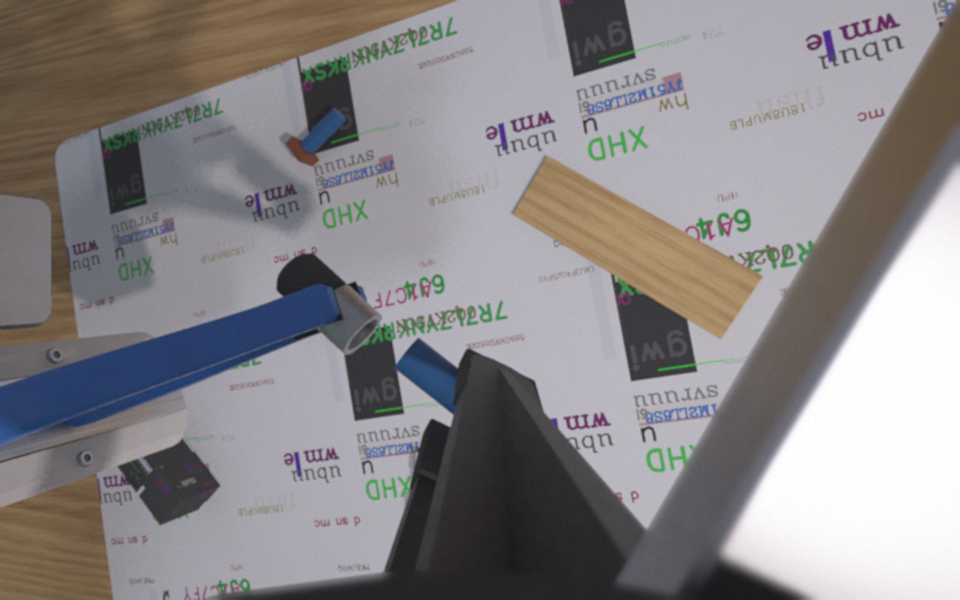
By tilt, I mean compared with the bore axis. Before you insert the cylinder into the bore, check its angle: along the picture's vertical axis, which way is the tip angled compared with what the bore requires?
Down

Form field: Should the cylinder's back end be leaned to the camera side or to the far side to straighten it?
The back end should be leaned 6° to the camera side.

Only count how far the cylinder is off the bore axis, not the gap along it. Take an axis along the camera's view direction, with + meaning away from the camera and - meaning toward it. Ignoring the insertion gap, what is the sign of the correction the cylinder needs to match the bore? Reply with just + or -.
-

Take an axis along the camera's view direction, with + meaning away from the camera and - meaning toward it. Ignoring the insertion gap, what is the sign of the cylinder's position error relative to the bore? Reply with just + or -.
+

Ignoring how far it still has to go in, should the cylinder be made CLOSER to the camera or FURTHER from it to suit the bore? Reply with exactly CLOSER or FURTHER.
CLOSER

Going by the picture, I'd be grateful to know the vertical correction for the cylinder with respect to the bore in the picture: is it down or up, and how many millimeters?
Down, 4 mm

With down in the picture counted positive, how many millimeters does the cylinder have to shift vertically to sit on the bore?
4 mm
